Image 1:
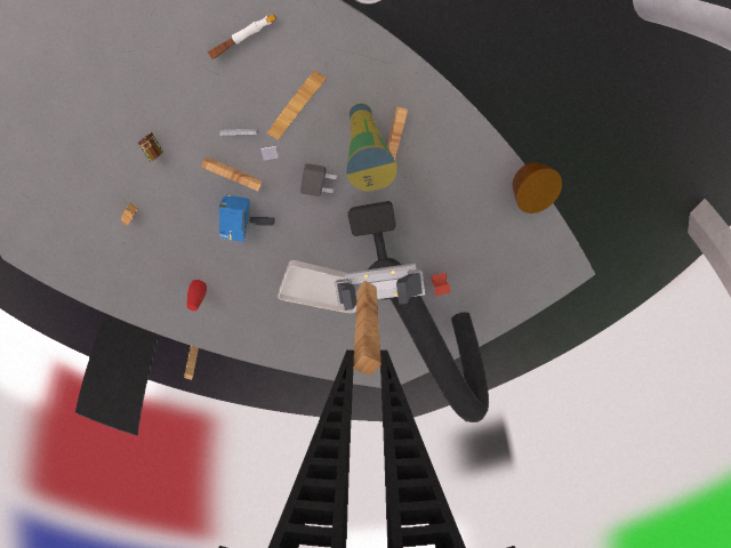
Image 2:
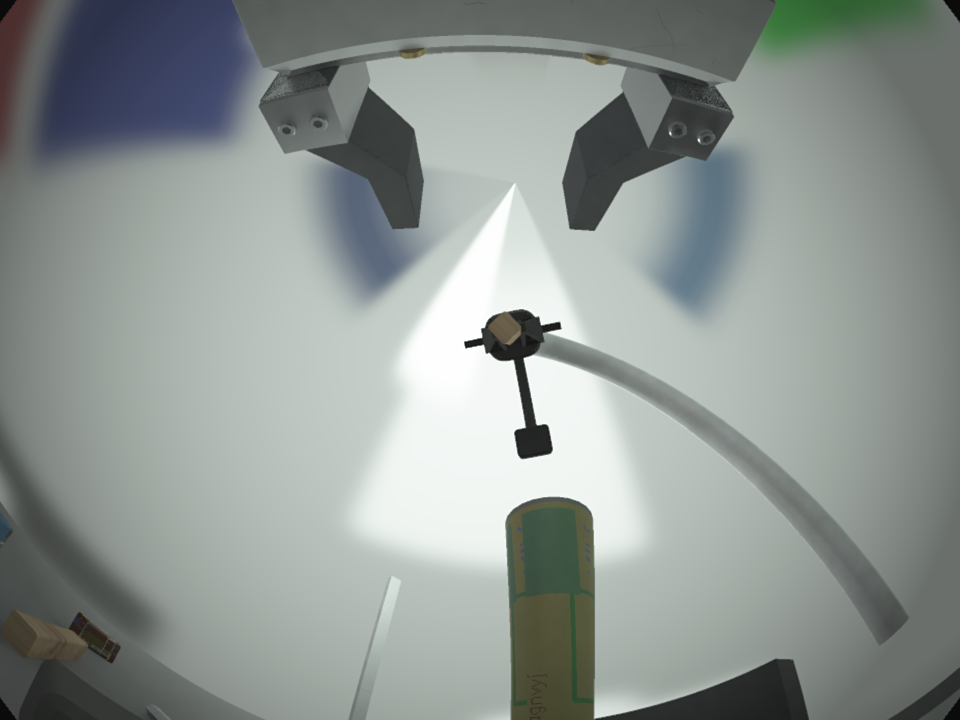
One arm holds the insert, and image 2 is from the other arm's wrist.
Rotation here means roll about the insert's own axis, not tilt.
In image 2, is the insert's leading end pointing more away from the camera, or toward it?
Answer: toward
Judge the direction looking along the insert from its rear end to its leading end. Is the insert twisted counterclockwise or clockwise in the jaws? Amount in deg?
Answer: 31.8 degrees clockwise
